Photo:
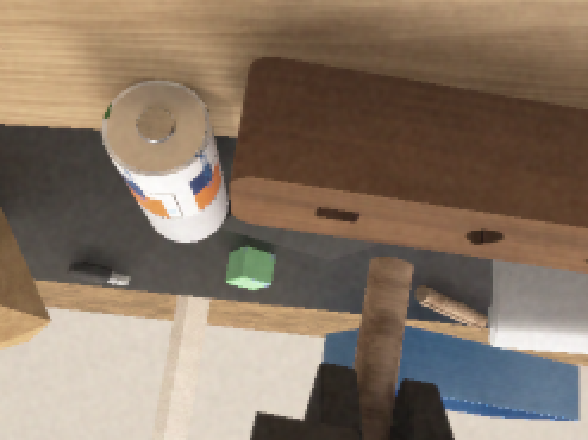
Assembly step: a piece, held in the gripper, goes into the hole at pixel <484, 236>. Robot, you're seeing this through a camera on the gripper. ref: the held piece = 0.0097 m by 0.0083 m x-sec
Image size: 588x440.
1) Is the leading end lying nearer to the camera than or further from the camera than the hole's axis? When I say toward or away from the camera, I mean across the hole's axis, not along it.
Nearer
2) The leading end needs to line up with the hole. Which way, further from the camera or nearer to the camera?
Further
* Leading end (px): (391, 264)
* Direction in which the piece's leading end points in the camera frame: [0.18, -0.95, 0.25]
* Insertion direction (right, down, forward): [0.12, -0.96, 0.26]
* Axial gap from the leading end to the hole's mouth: 16.7 mm
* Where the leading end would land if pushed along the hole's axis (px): (398, 184)
